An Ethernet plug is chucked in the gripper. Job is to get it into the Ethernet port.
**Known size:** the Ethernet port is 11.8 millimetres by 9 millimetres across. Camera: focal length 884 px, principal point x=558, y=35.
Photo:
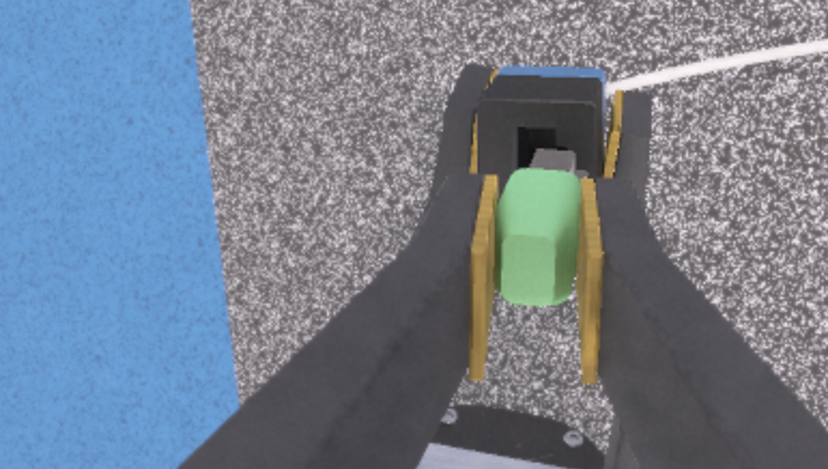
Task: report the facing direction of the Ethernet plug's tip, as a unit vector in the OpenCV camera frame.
[0.11, -0.22, 0.97]
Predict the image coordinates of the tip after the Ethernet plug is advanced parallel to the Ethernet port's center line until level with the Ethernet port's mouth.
x=558, y=172
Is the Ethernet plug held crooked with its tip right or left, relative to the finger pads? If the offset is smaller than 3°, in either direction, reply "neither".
Right
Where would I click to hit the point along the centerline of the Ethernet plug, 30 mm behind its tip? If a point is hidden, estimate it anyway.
x=530, y=262
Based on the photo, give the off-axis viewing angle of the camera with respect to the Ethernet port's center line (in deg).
21.9°
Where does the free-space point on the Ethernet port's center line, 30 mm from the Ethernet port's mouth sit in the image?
x=507, y=233
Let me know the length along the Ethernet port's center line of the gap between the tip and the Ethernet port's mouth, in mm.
4 mm
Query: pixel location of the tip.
x=555, y=181
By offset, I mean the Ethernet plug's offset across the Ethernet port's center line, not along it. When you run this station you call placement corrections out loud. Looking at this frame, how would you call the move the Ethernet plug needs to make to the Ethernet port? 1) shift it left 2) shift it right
1
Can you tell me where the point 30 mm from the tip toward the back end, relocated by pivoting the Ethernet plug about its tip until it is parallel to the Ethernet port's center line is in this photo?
x=530, y=262
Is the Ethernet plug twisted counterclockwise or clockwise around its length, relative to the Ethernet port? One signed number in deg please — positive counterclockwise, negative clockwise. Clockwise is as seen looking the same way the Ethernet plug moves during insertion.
-2.2
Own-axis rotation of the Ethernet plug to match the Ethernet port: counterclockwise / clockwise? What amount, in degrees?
Counterclockwise, 2.2°
